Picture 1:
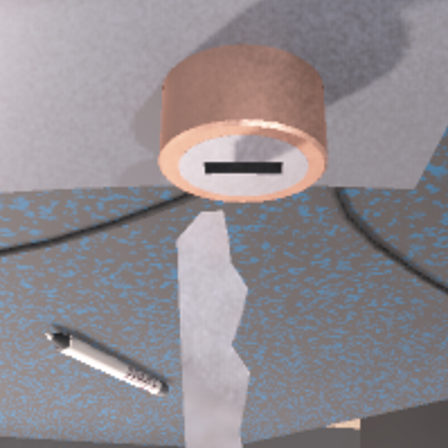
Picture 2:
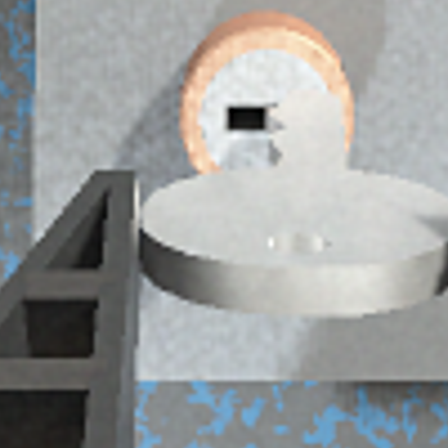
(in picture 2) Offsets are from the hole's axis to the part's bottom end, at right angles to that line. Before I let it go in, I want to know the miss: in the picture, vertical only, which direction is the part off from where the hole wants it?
Up
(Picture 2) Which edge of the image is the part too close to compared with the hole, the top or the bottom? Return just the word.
top
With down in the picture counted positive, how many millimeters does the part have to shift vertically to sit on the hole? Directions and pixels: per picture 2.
2.8 mm
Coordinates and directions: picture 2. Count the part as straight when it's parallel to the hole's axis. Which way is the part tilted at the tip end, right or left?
Right
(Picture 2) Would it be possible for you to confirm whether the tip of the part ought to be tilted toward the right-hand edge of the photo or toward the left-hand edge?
It ought to be tilted toward the left-hand edge.
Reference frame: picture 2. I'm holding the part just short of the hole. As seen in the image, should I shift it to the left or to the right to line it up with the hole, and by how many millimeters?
To the left, 3.3 mm
